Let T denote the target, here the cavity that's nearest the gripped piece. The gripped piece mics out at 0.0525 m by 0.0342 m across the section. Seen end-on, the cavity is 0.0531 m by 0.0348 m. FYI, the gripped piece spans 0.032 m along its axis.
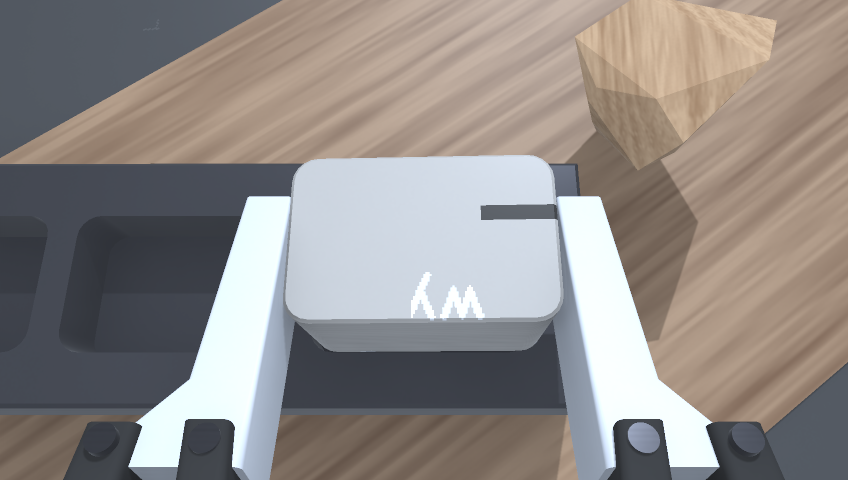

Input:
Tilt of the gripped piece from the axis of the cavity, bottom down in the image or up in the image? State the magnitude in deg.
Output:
down, 2 deg
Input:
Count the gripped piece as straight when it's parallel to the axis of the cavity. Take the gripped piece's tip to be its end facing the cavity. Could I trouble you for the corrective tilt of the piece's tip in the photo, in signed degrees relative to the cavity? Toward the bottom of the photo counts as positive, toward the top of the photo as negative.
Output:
-2°
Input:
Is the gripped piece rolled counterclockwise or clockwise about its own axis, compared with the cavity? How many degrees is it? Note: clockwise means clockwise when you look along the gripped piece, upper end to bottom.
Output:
0 deg
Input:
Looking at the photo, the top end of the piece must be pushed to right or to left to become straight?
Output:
right
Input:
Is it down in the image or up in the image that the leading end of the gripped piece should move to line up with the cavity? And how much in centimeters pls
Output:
up, 0.1 cm
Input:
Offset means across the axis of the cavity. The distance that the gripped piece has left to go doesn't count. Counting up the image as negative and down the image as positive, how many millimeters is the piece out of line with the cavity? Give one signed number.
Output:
+1 mm
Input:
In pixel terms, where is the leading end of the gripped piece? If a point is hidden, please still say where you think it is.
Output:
(427, 281)
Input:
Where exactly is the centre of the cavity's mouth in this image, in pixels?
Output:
(420, 281)
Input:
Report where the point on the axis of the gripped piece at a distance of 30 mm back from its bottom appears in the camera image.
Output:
(422, 238)
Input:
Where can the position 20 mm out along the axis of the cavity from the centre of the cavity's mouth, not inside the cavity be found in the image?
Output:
(420, 258)
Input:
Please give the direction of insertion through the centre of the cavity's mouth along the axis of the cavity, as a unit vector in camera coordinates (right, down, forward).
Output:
[0.00, 0.32, 0.95]
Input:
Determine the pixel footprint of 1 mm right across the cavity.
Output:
4.0
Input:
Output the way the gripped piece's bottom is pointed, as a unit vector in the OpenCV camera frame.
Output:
[0.04, 0.34, 0.94]
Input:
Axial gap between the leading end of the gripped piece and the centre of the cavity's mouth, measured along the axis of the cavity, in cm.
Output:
Can't tell exactly when looking along the axis: roughly 0 to 0.8 cm. A look from the side would help.
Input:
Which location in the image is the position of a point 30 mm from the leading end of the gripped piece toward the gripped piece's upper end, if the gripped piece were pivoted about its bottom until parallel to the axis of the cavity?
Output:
(428, 241)
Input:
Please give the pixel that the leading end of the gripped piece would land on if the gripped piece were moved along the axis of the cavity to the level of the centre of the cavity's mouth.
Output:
(427, 284)
